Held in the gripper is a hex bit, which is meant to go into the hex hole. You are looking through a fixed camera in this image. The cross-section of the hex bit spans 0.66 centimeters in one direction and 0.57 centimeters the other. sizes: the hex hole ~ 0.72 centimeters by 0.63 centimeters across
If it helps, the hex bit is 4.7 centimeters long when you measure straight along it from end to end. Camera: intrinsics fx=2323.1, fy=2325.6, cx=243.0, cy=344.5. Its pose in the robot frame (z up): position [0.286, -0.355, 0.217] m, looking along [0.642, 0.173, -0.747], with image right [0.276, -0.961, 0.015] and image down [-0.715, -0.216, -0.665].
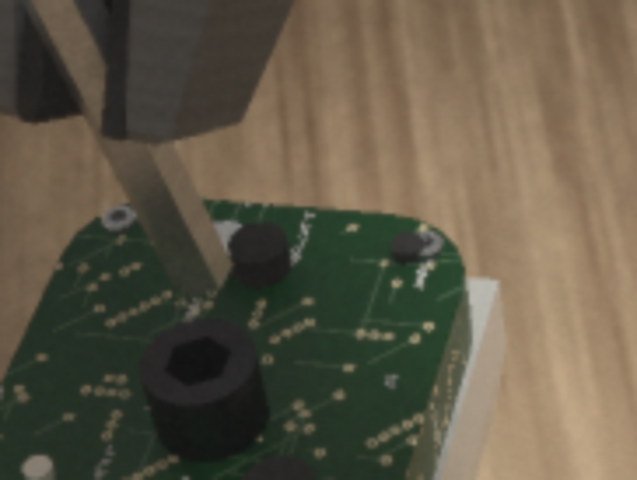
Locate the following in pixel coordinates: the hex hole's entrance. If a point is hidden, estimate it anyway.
x=197, y=361

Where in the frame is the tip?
x=203, y=274

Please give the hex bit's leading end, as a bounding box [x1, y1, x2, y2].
[174, 250, 232, 299]

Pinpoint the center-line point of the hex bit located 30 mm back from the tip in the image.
x=103, y=80

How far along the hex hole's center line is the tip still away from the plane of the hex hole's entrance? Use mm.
8.9 mm

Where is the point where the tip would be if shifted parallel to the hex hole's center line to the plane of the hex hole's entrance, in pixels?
x=217, y=335

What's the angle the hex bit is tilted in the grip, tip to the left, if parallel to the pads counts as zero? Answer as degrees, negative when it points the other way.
-3.7

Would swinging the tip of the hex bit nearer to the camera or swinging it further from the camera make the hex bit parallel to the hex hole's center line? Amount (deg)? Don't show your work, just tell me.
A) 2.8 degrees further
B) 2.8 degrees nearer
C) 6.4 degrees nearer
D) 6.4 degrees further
C

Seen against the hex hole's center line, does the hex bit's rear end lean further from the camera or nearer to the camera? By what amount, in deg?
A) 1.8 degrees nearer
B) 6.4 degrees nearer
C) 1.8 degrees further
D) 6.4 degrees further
B

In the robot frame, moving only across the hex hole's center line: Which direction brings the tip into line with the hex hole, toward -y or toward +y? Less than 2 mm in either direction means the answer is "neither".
neither

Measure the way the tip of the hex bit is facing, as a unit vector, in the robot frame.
[0.17, -0.27, -0.95]

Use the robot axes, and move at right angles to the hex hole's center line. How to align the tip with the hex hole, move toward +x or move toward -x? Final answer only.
-x

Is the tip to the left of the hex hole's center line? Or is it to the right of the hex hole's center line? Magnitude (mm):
right, 2.6 mm

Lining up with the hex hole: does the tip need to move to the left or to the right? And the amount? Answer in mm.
left, 2.6 mm

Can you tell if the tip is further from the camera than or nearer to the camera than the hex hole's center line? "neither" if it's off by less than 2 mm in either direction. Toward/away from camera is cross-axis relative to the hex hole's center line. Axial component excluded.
further

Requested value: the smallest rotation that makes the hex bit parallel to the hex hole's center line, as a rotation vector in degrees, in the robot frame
[5, 10, -2]

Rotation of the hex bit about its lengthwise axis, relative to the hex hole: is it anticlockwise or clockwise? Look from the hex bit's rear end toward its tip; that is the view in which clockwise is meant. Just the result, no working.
clockwise

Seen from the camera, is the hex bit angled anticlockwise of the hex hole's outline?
No

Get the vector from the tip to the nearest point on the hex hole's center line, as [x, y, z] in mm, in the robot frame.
[-3.8, 1.0, -0.2]

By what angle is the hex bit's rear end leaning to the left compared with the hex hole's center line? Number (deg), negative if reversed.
9.2

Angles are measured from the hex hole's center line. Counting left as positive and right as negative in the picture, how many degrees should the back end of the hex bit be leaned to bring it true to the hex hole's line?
-9.2°

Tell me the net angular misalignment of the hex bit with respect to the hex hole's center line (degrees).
11.2 degrees
